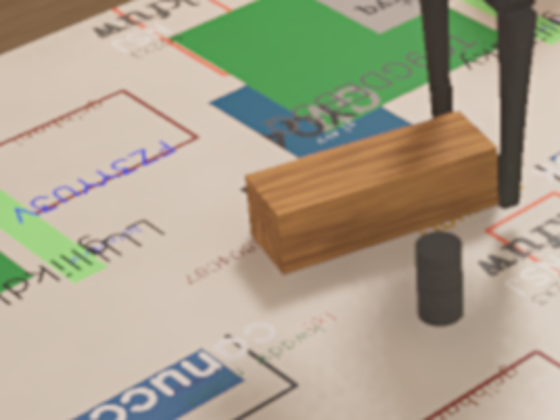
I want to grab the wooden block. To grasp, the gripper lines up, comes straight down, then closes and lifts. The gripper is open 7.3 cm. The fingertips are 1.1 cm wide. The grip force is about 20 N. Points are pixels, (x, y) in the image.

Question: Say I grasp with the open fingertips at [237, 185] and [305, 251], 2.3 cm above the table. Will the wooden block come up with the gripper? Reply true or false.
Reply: true
